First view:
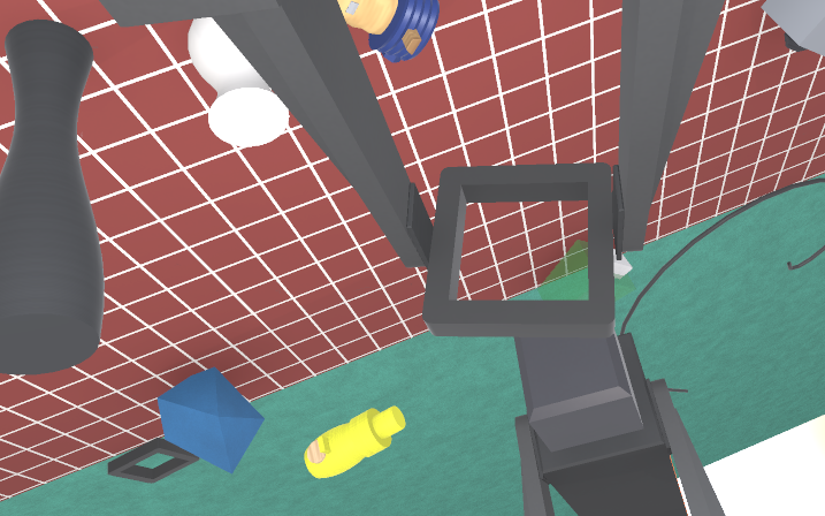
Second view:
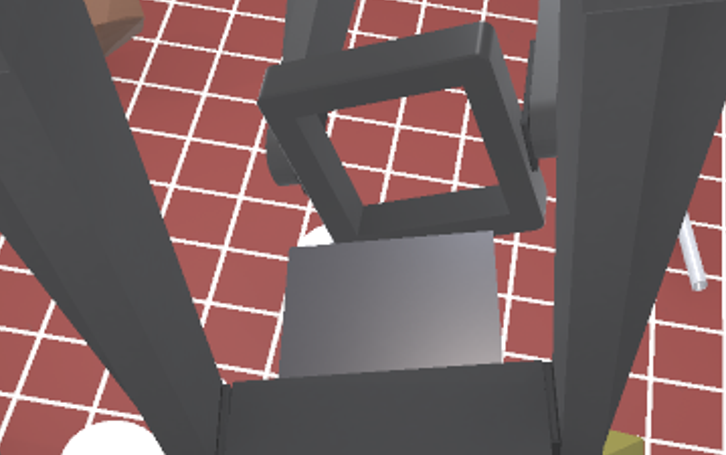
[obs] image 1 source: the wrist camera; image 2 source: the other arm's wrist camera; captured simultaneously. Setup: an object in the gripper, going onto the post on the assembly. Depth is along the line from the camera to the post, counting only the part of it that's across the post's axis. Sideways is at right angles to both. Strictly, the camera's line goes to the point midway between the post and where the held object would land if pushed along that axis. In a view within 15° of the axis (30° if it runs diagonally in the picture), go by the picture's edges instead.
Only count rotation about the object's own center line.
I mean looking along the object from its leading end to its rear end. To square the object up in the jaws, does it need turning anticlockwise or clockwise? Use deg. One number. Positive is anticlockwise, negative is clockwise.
-4
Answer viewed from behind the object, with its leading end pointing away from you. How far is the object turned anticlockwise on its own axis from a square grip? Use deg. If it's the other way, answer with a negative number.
-4
